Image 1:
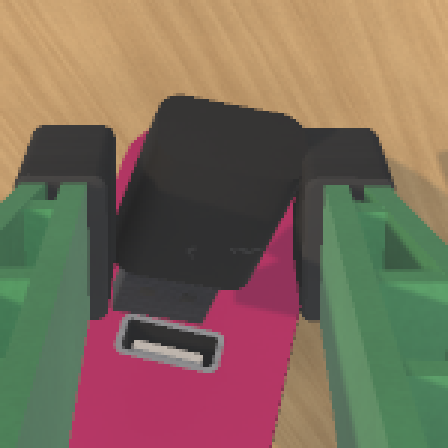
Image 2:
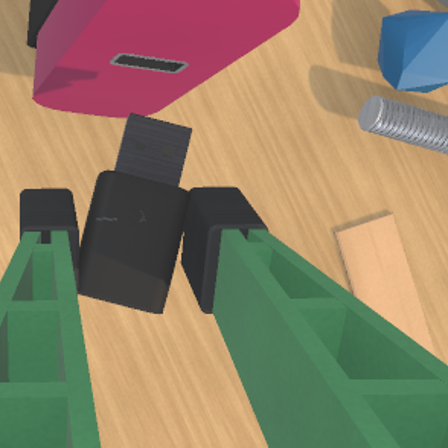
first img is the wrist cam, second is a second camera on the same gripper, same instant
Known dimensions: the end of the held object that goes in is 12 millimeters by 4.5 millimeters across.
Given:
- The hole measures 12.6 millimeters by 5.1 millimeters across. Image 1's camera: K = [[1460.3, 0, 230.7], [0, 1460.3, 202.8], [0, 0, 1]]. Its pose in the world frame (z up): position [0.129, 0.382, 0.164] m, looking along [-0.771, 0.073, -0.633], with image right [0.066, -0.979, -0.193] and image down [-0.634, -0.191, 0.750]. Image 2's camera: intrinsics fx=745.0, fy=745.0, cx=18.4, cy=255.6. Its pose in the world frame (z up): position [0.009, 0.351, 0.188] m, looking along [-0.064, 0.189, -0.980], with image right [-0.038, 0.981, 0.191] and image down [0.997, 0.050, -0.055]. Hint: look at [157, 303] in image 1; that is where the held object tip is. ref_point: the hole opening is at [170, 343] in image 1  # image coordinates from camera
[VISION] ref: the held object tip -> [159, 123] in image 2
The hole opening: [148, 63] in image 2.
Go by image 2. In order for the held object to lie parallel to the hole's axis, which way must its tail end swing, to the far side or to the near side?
Far side

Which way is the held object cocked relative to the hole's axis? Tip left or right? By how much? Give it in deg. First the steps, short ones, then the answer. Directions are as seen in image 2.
Tip at [159, 123]
30 mm back along its center line: [121, 277]
If it were straight, that would be at [148, 282]
The difference has a component of 27.8 px left
At about 5.47 px/mm, that's 27.8 / 5.47 = 5.1 mm
Its tail end leans asin(5.1 / 30) = 10° that way, so its tip points right
Answer: Right, 10 degrees

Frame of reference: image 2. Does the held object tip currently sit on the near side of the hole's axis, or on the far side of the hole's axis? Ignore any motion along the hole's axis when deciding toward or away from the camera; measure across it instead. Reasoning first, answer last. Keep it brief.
Image 2: tip at [159, 123], hole at [148, 63]
Image 1: tip at [157, 303], hole at [170, 343]
Let g be the gap along the axis, d the offset away from image 2's camera, and s the offset to the right in image 2
s ≈ 2.7 mm
In image 2 it looks 10.9 mm out along the axis: 0.95 g + 0.33 d = 10.9
In image 1 it looks 4.8 mm out along the axis: 0.55 g + 0.81 d - 0.2 s = 4.8
Solving: g = 12.0 mm, d = -1.6 mm
Answer: Near side

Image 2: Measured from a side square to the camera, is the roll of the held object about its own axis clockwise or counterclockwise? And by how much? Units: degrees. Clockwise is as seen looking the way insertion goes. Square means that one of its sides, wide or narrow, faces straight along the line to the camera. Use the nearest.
Clockwise, 6 degrees

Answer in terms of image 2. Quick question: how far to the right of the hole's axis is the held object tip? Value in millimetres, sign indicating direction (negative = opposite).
2.7

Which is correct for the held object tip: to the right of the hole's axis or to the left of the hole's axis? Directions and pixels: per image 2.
Right

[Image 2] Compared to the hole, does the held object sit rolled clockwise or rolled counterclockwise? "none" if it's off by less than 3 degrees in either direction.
Counterclockwise
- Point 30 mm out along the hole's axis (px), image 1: [188, 205]
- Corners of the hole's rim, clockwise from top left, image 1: [129, 317], [219, 338], [211, 368], [120, 348]
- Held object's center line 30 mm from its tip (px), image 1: [221, 163]
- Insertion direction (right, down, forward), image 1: [-0.11, 0.63, 0.77]
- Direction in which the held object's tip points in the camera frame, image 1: [-0.28, 0.58, 0.76]
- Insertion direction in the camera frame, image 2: [0.08, -0.99, 0.07]
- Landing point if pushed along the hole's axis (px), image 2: [163, 60]
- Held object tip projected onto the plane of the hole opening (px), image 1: [151, 354]

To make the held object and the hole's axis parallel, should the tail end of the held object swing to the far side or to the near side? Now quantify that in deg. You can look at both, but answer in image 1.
Far side, 1 degree
